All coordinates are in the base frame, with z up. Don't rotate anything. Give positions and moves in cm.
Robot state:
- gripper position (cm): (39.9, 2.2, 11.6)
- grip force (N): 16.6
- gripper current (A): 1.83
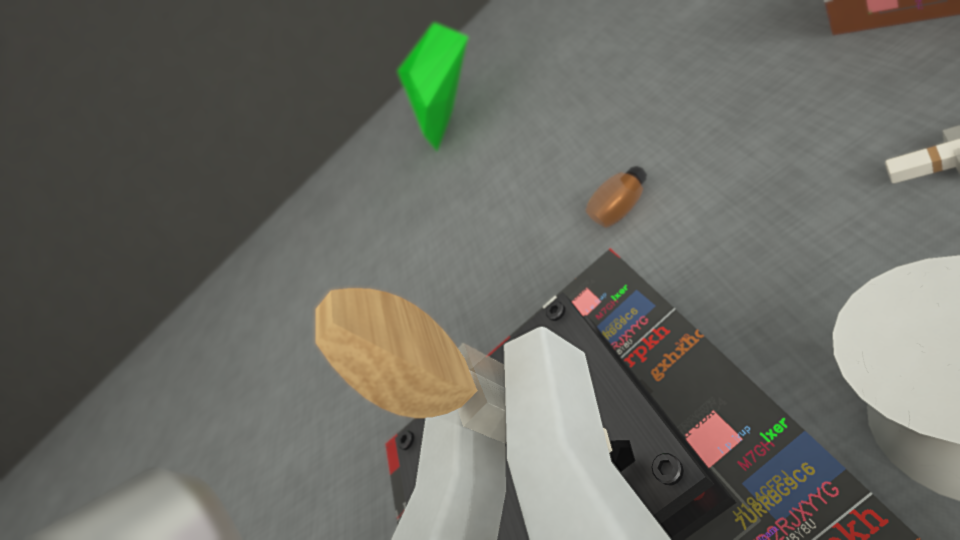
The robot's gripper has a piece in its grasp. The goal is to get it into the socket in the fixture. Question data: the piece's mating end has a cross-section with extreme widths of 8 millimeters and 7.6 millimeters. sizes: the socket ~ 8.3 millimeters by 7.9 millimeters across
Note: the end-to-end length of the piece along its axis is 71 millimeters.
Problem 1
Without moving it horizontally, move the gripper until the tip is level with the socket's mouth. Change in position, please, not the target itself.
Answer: (0.0, 0.0, -1.0)
